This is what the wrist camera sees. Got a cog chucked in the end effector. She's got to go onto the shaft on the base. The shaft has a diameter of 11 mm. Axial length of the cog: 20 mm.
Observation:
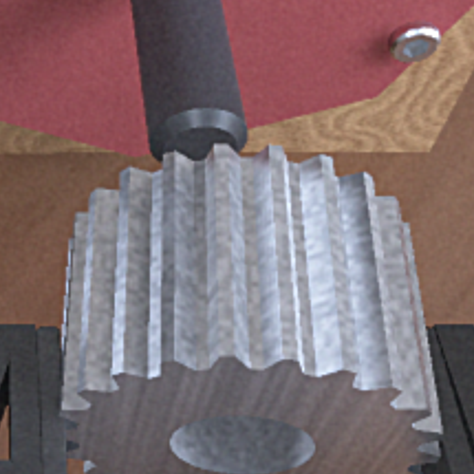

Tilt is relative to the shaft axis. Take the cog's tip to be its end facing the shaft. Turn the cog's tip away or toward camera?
toward
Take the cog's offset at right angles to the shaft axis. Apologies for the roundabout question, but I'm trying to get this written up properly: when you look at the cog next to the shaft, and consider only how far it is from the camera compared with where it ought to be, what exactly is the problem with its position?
It's too close to the camera
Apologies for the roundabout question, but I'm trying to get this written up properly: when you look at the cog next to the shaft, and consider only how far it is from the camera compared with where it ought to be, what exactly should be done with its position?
Move it farther from the camera
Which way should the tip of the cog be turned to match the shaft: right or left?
Left
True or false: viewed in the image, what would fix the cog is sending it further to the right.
False
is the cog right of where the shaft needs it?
yes
